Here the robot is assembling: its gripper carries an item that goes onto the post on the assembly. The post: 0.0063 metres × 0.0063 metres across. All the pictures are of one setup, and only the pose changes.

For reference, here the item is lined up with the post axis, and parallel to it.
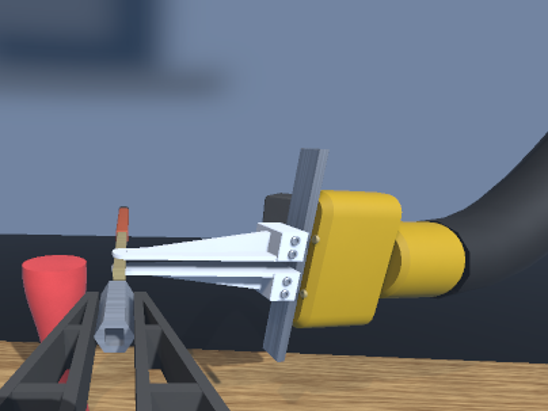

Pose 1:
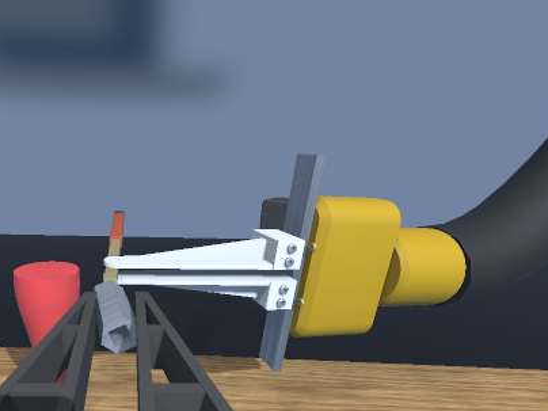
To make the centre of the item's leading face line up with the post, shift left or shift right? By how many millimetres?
0.5 mm right

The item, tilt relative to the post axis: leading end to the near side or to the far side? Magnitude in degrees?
2.1° to the far side

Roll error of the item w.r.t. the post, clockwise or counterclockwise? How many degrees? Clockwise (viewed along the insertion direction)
22.0° counterclockwise

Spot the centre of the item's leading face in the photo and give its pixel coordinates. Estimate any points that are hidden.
(107, 294)

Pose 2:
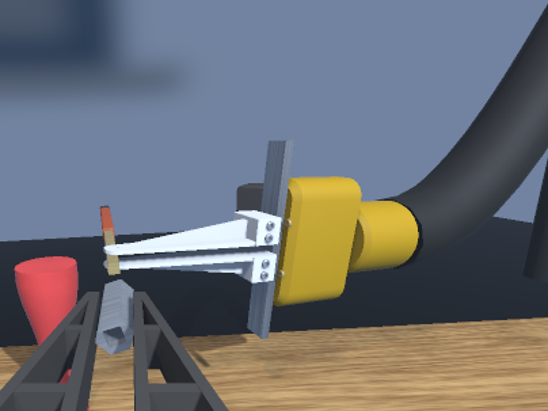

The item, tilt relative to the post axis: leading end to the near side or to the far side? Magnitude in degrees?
0.8° to the far side

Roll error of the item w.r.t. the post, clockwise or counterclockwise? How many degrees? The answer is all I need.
15.8° counterclockwise

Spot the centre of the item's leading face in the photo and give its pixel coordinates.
(117, 293)

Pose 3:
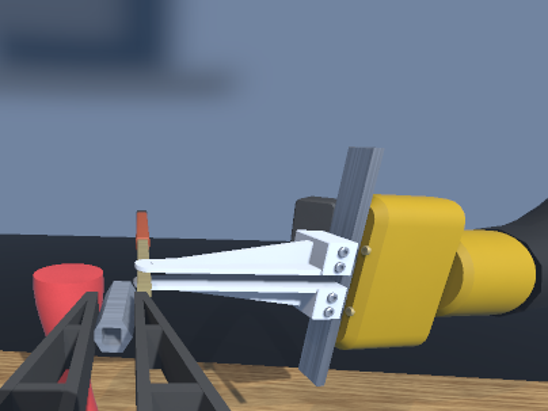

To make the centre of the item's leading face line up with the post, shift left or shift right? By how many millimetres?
9.7 mm right

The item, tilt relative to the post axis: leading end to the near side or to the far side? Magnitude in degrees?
0.1° to the far side

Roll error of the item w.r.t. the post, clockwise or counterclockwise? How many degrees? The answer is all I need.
0.0°

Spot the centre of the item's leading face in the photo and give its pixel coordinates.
(122, 294)

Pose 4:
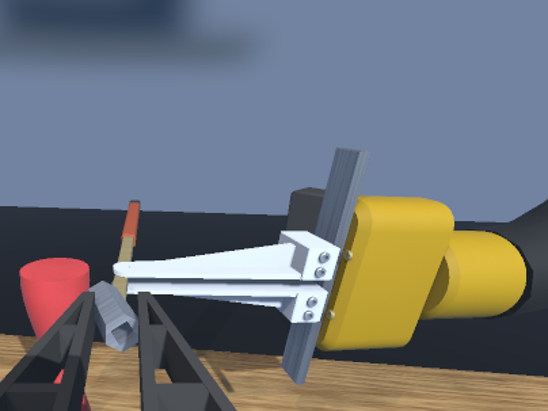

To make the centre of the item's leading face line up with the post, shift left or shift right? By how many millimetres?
7.1 mm right

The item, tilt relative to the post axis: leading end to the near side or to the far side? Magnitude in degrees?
10.8° to the far side

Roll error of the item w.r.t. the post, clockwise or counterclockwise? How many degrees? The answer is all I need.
27.1° counterclockwise

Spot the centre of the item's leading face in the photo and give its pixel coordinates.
(102, 295)

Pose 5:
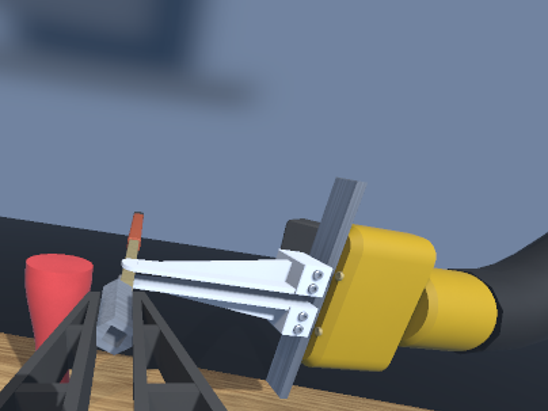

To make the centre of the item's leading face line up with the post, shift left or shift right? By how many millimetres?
3.3 mm right

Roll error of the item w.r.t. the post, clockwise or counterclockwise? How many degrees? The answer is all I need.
24.9° clockwise

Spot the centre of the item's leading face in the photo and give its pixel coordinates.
(117, 293)

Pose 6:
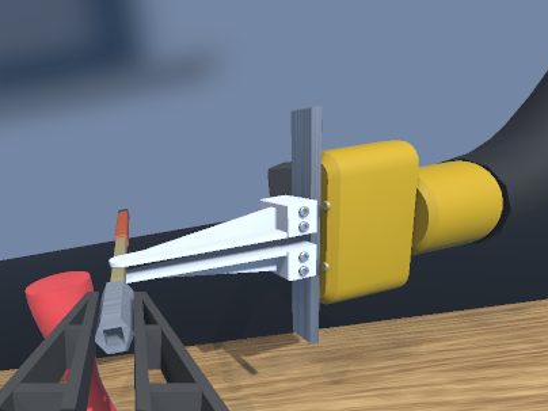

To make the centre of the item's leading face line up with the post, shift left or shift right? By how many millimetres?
0.1 mm left

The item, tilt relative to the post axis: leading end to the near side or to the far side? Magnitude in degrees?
0.0°

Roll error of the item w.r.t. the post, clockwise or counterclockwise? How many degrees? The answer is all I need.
0.0°

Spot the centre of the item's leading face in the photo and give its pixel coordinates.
(117, 293)
